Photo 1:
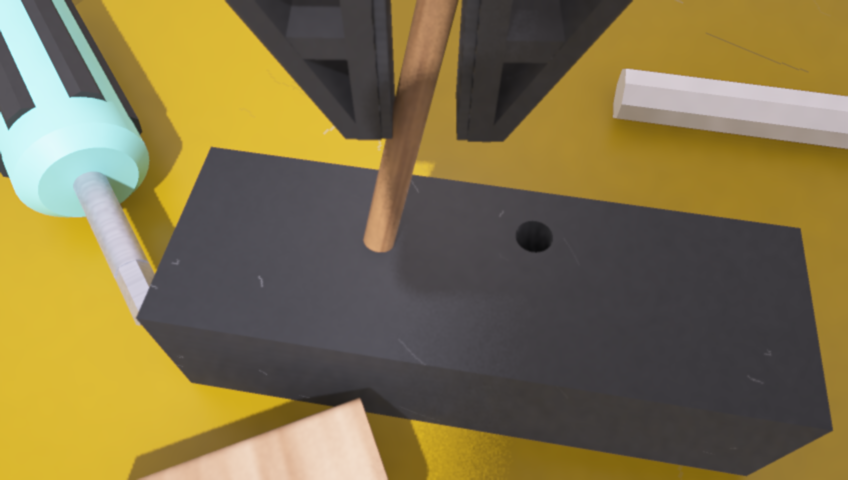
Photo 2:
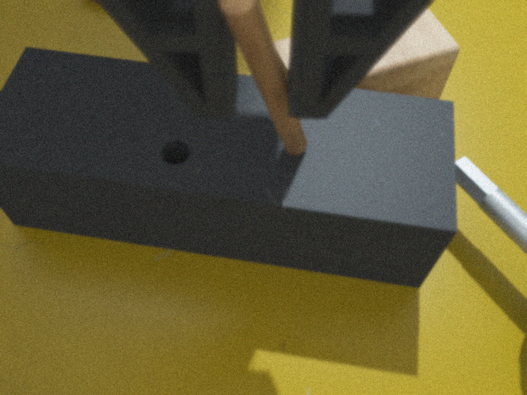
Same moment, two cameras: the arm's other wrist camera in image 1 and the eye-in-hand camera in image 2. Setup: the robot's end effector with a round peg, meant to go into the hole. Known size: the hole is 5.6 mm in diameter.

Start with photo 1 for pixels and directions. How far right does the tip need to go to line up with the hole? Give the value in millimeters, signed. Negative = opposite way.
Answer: 22.6
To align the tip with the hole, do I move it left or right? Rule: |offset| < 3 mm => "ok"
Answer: Right
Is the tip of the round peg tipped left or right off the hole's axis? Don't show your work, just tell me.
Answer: Left
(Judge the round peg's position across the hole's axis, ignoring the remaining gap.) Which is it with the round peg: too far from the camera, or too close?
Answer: Too close to the camera, 3.9 mm.
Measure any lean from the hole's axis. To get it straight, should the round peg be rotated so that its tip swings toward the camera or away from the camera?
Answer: Away from the camera
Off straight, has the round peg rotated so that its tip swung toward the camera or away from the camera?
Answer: Toward the camera
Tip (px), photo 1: (378, 241)
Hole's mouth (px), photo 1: (534, 236)
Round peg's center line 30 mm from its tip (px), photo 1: (424, 55)
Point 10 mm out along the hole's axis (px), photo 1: (545, 197)
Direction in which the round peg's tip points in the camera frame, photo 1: [-0.22, 0.72, 0.66]
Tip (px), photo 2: (295, 144)
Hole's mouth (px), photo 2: (175, 152)
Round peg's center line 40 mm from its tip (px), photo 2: (247, 20)
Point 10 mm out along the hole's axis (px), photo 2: (168, 118)
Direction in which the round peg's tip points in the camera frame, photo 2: [0.20, 0.28, 0.94]
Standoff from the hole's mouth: 0.9 mm
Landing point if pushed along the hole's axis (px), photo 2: (295, 147)
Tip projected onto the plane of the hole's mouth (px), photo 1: (379, 244)
